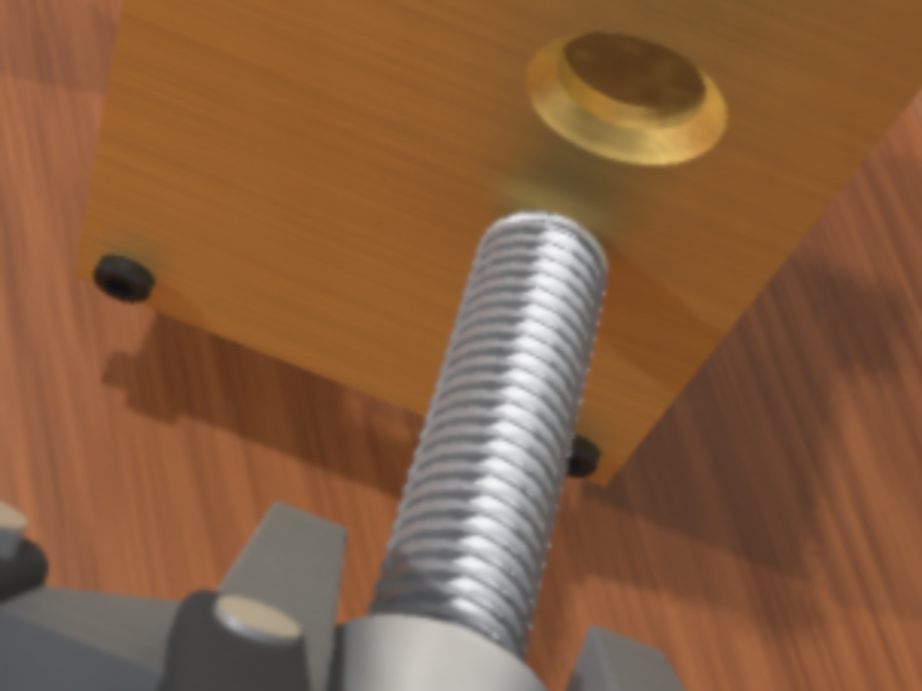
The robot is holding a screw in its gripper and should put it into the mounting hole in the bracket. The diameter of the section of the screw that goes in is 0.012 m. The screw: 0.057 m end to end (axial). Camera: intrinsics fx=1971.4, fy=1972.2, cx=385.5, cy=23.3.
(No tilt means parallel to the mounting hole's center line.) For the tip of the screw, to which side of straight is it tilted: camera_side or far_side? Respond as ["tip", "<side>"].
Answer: ["tip", "far_side"]
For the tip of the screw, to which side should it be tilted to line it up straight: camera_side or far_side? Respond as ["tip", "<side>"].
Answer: ["tip", "camera_side"]
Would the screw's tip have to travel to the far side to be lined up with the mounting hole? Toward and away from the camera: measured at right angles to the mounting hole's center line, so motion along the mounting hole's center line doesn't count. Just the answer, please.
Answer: No
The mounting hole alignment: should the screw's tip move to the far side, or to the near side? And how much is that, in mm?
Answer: Near side, 23.6 mm
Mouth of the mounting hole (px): (624, 100)
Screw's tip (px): (543, 259)
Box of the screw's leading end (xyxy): [480, 209, 608, 308]
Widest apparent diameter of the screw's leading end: 130 px
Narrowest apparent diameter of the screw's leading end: 97 px
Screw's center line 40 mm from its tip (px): (450, 616)
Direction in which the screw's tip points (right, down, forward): [0.23, -0.55, 0.80]
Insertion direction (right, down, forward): [0.30, -0.74, 0.60]
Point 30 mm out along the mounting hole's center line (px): (529, 426)
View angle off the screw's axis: 42°
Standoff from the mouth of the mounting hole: 1.7 mm
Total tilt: 16°
